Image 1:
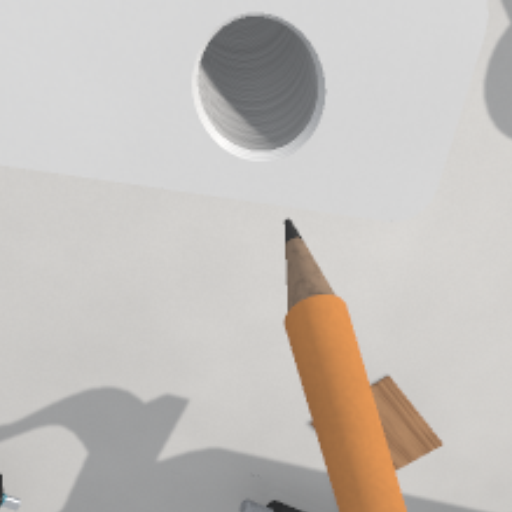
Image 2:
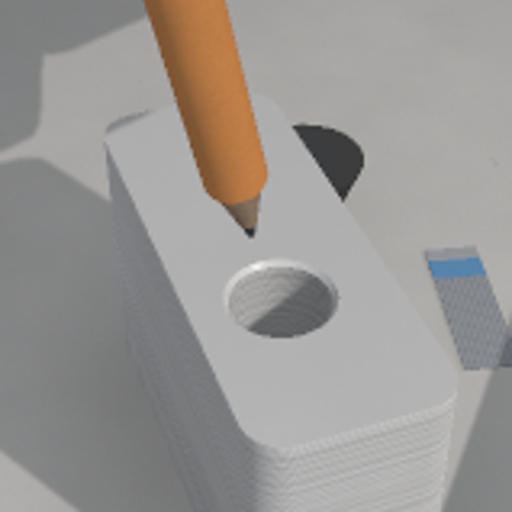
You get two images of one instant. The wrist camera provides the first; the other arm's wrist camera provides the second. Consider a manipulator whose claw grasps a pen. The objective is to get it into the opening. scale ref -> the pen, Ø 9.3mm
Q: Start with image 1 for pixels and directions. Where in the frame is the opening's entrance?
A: (259, 92)

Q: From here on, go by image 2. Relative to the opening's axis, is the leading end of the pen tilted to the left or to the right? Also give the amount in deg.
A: right, 9.0°

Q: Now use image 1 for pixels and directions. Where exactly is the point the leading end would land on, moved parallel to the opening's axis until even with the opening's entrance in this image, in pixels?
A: (270, 137)

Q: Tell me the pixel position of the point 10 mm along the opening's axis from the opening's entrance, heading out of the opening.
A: (270, 145)

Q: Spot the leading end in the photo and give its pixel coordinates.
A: (287, 221)

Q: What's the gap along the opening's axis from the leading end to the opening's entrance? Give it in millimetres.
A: 16 mm

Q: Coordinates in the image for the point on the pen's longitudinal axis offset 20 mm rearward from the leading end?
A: (327, 357)

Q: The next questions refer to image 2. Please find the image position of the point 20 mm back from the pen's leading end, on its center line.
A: (227, 150)

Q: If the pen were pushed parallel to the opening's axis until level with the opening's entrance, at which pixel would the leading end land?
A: (252, 314)

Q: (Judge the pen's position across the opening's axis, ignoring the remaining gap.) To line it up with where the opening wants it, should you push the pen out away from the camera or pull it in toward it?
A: Push out

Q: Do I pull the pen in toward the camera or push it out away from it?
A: Push it out away from the camera, 4 mm.

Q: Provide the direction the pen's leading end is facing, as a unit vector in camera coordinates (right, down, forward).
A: [0.19, 0.54, 0.82]

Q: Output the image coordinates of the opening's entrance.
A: (280, 297)

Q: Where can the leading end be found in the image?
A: (251, 235)

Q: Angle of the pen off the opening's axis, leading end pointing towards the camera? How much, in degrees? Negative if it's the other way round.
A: -14.1

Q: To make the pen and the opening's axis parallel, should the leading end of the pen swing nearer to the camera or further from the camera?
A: nearer
